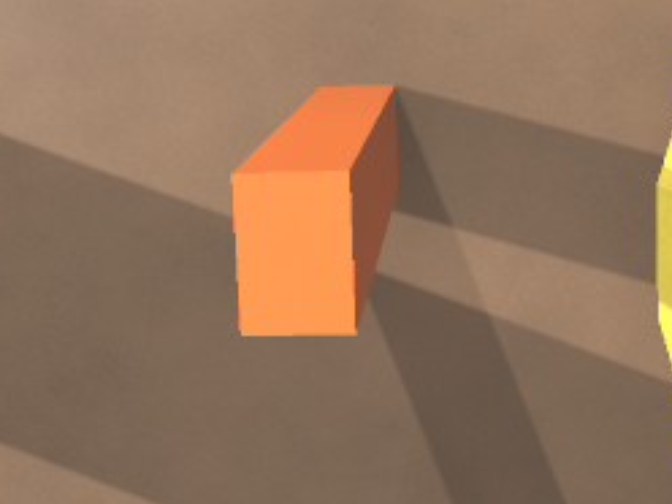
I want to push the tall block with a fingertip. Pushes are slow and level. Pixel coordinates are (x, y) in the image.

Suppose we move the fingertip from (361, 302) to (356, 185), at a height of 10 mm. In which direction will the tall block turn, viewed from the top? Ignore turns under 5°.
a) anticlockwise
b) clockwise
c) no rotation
c
